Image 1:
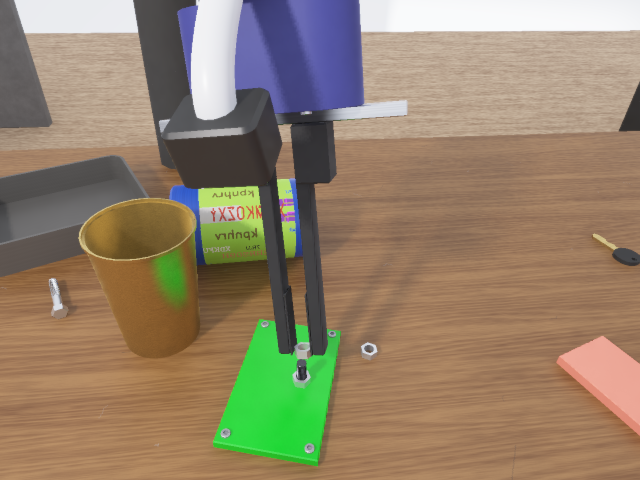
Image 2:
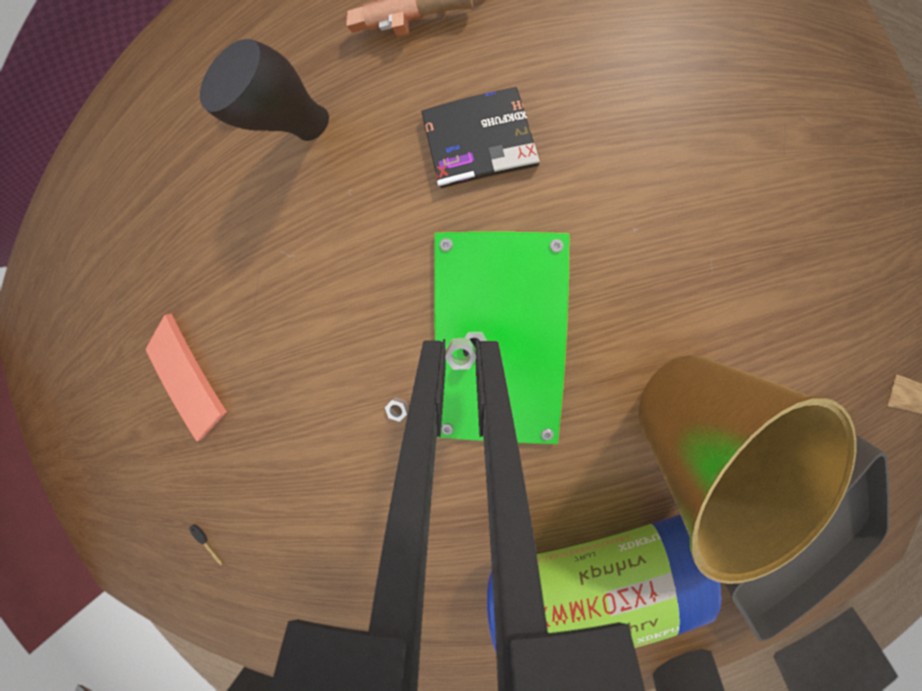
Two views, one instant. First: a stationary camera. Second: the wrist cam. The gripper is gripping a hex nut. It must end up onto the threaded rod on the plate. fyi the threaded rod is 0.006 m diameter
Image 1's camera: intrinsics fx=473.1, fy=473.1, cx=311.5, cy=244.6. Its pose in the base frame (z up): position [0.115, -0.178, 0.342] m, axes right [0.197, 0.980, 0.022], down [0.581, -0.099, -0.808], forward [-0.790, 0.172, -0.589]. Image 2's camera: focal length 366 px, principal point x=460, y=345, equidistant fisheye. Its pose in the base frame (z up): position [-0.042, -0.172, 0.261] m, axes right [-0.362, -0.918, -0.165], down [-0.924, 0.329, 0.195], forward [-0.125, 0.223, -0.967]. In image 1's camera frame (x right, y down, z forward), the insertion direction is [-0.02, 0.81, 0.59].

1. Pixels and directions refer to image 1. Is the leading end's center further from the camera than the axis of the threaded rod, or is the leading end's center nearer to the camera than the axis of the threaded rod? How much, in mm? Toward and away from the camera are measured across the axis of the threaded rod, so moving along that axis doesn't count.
2.8 mm nearer

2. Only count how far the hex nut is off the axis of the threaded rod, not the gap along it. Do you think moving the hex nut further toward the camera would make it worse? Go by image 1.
Yes

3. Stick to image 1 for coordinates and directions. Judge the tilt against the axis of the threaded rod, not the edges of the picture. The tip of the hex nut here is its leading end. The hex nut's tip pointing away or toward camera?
toward

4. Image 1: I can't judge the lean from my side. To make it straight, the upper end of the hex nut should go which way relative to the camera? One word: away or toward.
toward

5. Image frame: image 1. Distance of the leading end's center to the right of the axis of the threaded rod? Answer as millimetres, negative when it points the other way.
1.4

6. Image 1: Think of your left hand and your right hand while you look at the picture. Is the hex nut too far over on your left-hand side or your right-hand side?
It's too far over on the right-hand side.
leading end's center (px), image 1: x=304, y=354
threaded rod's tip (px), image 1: x=301, y=362
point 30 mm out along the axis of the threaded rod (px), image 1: x=302, y=325
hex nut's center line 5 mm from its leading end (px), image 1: x=303, y=347
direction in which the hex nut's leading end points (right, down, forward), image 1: [0.09, 0.94, 0.33]
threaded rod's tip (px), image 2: x=469, y=351
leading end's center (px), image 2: x=460, y=350
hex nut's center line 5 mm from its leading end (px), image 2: x=460, y=357
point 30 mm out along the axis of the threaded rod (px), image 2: x=455, y=372
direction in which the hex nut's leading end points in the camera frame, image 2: [0.00, -0.45, 0.89]
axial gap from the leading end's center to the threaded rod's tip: 10.0 mm
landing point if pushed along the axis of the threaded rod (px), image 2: x=465, y=344
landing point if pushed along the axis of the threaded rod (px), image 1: x=304, y=366

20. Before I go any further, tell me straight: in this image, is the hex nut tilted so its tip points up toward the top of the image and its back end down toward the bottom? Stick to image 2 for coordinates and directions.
Yes

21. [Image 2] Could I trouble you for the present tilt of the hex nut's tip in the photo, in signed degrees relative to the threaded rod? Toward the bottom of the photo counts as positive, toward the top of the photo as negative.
-15°
